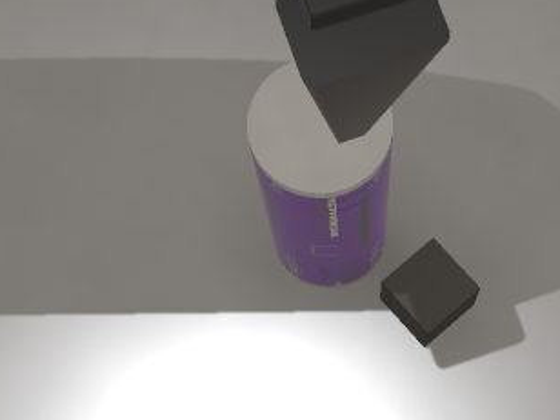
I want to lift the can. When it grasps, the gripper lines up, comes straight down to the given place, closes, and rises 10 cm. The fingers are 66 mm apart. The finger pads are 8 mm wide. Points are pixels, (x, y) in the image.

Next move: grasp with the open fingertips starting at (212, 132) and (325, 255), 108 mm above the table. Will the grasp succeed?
No
